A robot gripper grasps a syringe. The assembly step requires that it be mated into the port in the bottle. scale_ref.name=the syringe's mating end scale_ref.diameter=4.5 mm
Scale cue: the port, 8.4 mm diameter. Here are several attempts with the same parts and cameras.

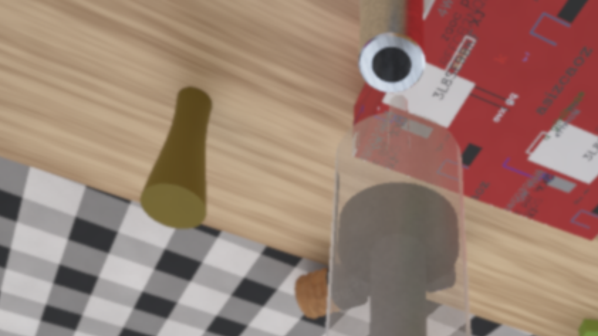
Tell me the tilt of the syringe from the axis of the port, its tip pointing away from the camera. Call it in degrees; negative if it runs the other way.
-1
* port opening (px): (391, 65)

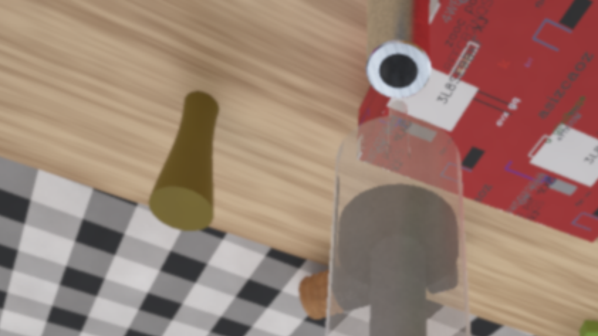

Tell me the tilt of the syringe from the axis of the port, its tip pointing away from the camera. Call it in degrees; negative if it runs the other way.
0
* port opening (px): (398, 71)

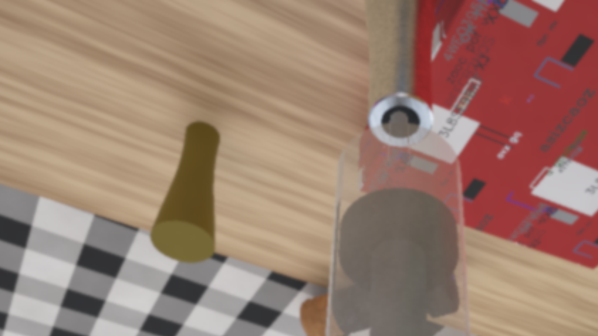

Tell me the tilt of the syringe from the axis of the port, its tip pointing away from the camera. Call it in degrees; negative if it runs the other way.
3
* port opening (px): (400, 122)

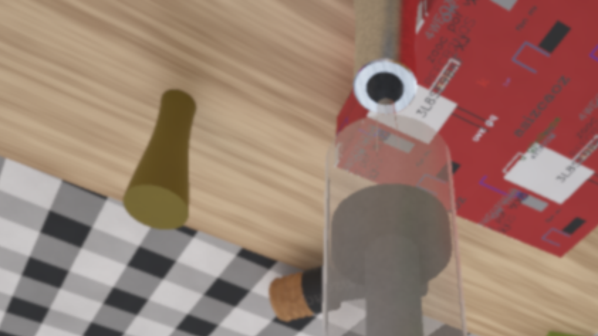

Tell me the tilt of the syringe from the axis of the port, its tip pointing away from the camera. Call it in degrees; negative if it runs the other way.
0
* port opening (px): (384, 88)

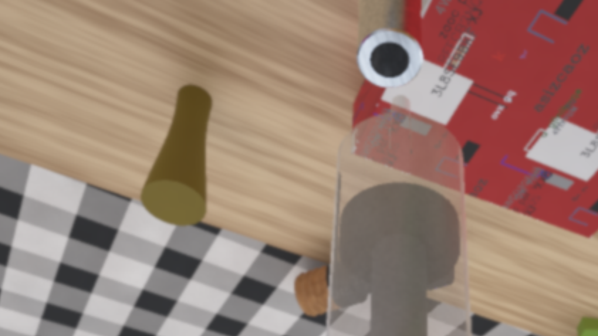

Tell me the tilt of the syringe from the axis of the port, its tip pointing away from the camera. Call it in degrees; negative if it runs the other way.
-1
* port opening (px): (389, 60)

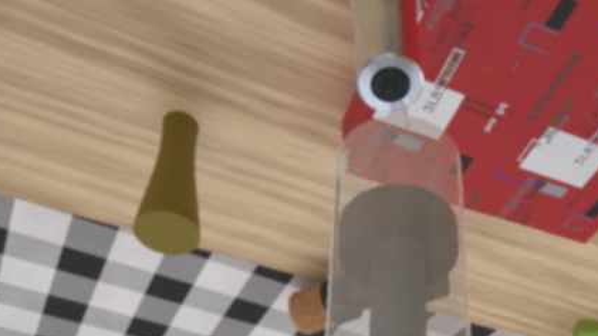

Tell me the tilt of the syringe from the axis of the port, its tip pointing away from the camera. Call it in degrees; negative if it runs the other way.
0
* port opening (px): (390, 85)

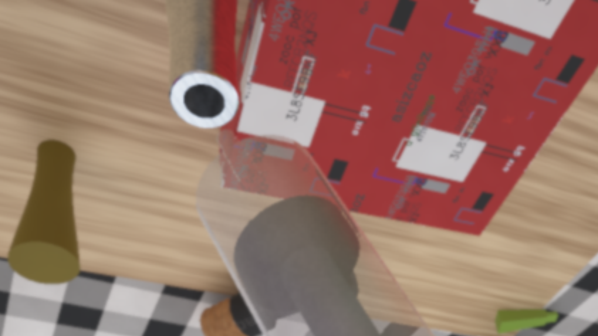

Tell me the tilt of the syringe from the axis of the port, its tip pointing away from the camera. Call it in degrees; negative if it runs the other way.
5
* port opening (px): (204, 101)

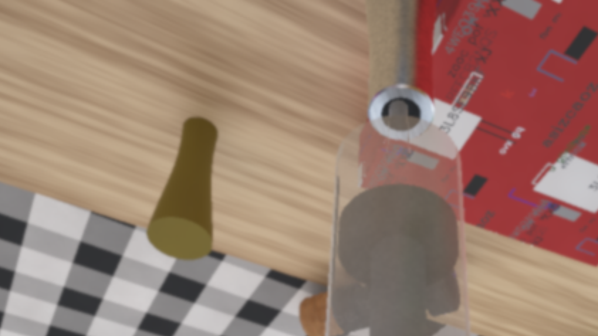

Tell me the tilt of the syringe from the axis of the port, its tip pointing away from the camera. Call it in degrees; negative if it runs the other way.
0
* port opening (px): (401, 114)
